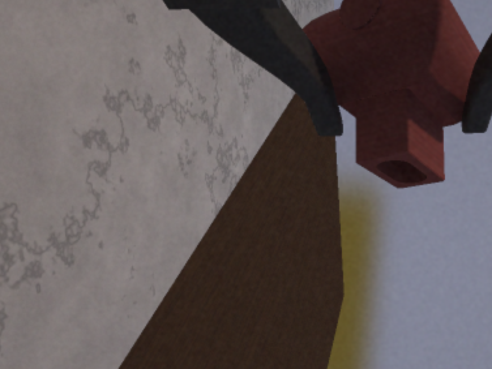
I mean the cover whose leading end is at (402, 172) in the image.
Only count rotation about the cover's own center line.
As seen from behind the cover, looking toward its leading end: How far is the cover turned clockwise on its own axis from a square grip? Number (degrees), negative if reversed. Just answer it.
26

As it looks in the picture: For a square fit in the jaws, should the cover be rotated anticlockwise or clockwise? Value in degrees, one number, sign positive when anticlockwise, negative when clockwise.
-26

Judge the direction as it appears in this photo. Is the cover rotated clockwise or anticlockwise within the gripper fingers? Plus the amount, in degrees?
26 degrees anticlockwise
